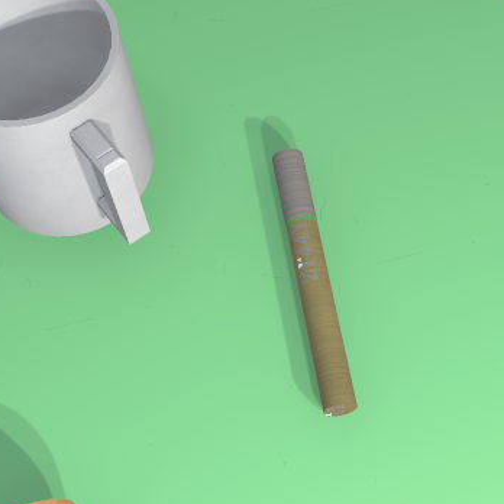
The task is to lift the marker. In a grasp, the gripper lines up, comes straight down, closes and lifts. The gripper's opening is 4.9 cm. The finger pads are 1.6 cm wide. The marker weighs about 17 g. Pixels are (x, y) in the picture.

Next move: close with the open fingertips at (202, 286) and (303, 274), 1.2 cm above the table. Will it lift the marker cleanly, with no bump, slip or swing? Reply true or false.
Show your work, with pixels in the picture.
Way in: a finger hits the marker at (315, 283).
Answer: false
